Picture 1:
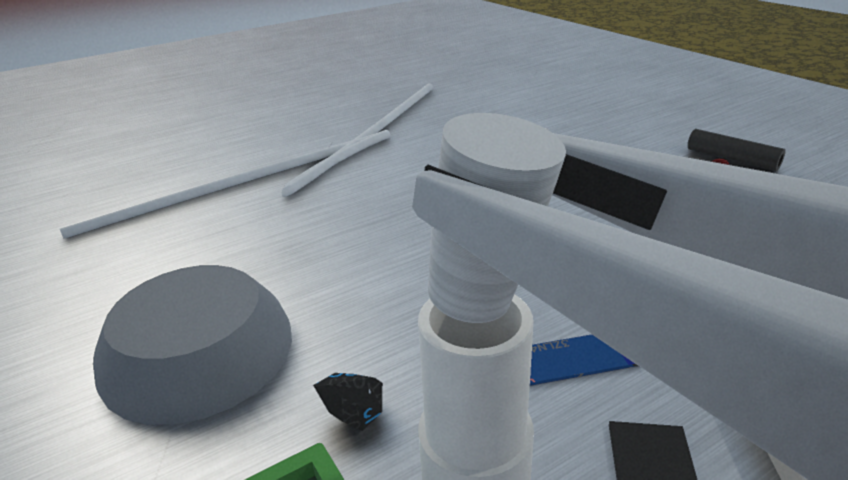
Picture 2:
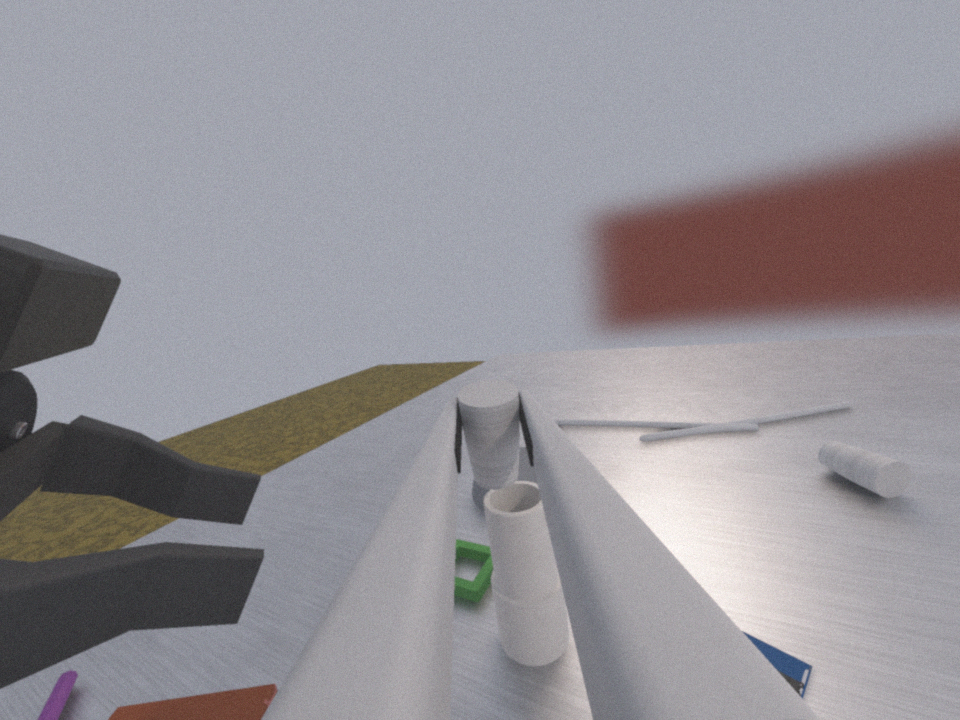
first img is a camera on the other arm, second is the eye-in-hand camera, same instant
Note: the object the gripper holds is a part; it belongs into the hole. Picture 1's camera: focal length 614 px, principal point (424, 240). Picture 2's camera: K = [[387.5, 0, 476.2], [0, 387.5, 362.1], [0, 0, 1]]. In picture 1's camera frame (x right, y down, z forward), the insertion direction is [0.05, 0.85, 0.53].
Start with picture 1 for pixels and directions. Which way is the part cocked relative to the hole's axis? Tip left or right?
left

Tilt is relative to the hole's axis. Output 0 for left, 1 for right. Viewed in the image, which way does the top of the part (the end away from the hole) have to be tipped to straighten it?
0

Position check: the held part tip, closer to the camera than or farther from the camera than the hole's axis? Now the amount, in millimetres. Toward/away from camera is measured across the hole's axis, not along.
closer, 7 mm

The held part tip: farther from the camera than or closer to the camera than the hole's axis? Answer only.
closer

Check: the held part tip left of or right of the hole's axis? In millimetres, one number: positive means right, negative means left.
-1

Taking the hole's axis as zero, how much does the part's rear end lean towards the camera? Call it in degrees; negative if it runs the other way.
2

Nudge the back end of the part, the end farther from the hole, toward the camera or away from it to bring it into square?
Away from it
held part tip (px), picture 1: (468, 294)
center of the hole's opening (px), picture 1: (475, 317)
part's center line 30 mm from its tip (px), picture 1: (494, 180)
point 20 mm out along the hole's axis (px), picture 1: (475, 249)
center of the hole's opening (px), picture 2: (515, 496)
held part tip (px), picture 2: (496, 474)
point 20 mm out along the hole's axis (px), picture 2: (509, 454)
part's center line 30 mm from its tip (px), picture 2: (489, 413)
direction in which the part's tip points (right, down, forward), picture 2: [0.10, 0.93, 0.37]
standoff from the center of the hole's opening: 12 mm
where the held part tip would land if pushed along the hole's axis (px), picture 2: (499, 501)
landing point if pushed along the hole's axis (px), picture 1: (469, 335)

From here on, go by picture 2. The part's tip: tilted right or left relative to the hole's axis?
left
